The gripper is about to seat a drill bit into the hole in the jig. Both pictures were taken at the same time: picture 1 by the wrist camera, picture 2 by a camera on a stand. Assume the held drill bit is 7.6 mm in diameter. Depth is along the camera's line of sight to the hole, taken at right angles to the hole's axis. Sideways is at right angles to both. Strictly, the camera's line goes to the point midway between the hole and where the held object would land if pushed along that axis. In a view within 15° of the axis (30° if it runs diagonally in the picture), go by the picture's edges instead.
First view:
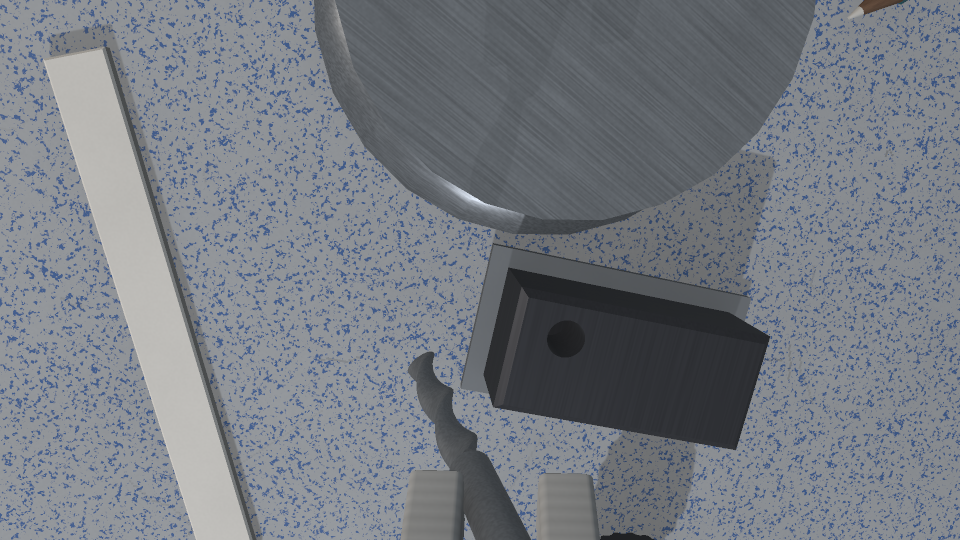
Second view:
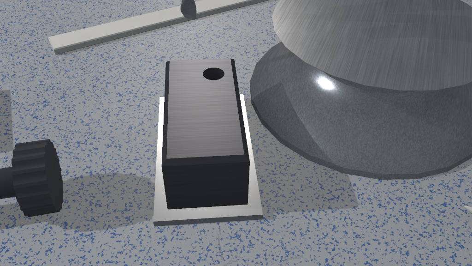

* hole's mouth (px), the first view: (566, 339)
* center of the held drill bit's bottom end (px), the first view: (421, 362)
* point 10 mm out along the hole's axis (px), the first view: (575, 351)
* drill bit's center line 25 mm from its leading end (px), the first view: (445, 414)
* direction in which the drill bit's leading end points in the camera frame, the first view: [-0.27, -0.30, 0.92]
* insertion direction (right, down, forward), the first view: [-0.09, -0.20, 0.98]
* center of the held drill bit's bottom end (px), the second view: (189, 16)
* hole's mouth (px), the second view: (213, 73)
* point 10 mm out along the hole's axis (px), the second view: (213, 54)
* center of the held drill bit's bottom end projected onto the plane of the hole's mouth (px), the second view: (190, 33)
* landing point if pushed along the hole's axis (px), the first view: (420, 350)

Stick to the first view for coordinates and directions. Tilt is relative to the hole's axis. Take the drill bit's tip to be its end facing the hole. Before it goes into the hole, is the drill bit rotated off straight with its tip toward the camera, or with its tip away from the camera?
It's rotated with its tip toward the camera.

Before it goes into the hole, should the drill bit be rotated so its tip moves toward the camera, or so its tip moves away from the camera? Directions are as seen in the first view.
It should be rotated so its tip moves away from the camera.

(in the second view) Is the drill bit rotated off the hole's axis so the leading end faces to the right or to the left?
right

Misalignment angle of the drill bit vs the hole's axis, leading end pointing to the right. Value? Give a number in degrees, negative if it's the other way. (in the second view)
4
